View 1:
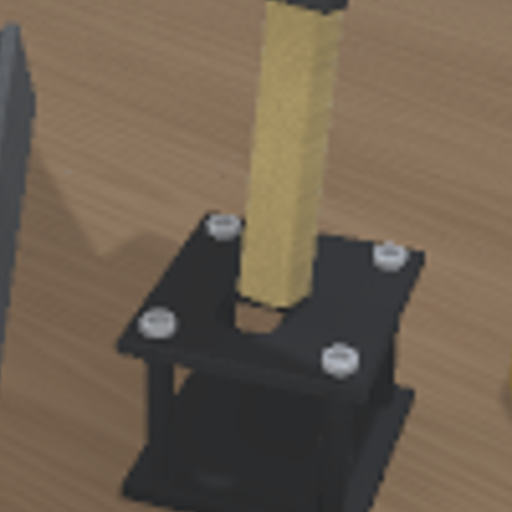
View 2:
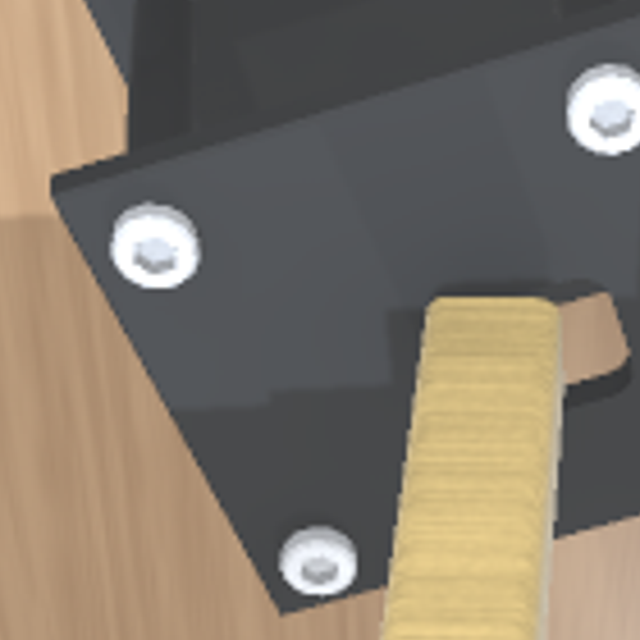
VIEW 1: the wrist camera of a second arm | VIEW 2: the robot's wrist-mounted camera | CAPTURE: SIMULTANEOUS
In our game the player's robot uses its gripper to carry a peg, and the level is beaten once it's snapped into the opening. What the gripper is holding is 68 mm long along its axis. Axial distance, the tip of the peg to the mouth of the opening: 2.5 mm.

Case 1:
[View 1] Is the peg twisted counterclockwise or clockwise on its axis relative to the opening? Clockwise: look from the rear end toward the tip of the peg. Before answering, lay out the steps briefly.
Across its tip, its midline runs from x=249, y=282 to x=298, y=300
Matched to the opening, that would run from x=246, y=284 to x=301, y=297
So it's rolled about 15° clockwise
Answer: clockwise
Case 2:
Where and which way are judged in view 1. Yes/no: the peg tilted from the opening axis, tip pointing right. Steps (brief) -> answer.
Tip at x=274, y=291
50 mm back along its center line: x=304, y=15
If it were straight, that would be at x=281, y=26
The difference has a component of 23.2 px right
At about 6.26 px/mm, that's 23.2 / 6.26 = 3.7 mm
Its rear end leans asin(3.7 / 50) = 4° that way, so its tip points left
Answer: no
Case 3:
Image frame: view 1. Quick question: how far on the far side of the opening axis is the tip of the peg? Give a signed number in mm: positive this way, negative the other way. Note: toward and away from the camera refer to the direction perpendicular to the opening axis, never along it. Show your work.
View 1: tip at x=274, y=291, opening at x=250, y=310
View 2: tip at x=496, y=353, opening at x=550, y=351
Let g be the gap along the axis, d the offset away from view 1's camera, and s the offset to the right in view 1
s ≈ 4.0 mm
In view 1 it looks 3.5 mm out along the axis: 0.83 g + 0.56 d = 3.5
In view 2 it looks -4.0 mm across the axis (right is positive): -0.89 d - 0.46 s = -4.0
Solving: g = 2.6 mm, d = 2.4 mm
Answer: 2.4
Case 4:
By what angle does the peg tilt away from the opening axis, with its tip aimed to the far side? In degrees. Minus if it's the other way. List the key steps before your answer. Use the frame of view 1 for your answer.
If it were straight, the peg would be seen about 56° from end-on
It's seen about 63° from end-on
Its rear end leans 63 - 56 = 7° to the far side, so its tip points to the near side
Answer: -7
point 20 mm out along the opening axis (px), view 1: x=252, y=211
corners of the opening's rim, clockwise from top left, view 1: x=229, y=287, x=291, y=299, x=272, y=335, x=208, y=322
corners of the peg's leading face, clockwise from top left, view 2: x=424, y=295, x=561, y=298, x=564, y=408, x=433, y=405
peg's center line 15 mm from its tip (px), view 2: x=482, y=483
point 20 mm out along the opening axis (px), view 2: x=575, y=523
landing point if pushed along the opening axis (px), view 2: x=493, y=333
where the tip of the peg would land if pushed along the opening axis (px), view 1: x=273, y=303
